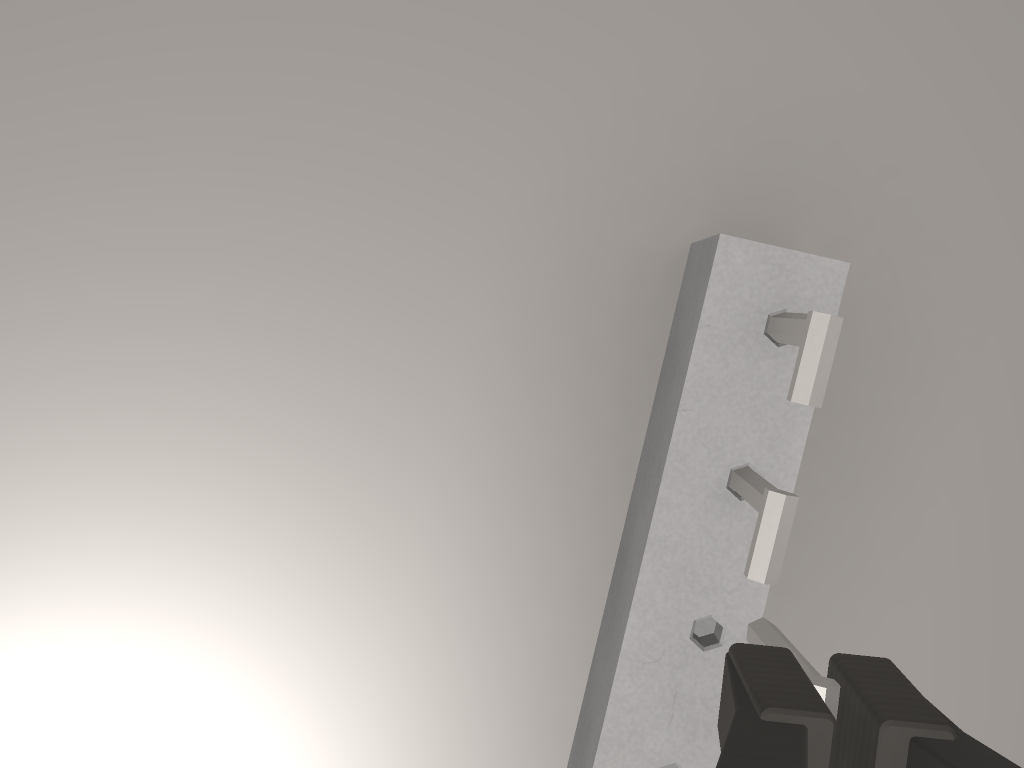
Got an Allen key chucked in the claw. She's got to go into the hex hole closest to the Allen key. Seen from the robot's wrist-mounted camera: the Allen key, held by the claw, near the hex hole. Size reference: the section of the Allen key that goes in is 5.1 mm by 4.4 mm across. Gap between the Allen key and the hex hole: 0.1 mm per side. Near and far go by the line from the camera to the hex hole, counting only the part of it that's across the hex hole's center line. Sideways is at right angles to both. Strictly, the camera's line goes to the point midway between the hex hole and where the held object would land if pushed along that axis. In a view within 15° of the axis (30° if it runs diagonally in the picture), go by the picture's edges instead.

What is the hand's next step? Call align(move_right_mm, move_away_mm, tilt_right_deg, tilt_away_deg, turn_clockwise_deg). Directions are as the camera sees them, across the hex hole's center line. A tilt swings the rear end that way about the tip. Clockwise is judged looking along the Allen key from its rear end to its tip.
align(-7.2, 0.1, -2, -1, 7)
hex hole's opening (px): (708, 633)
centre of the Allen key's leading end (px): (760, 632)
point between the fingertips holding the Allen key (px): (805, 699)
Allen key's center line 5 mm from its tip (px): (768, 642)
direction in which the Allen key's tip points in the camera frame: [-0.03, -0.07, 1.00]
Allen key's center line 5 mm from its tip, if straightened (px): (767, 642)
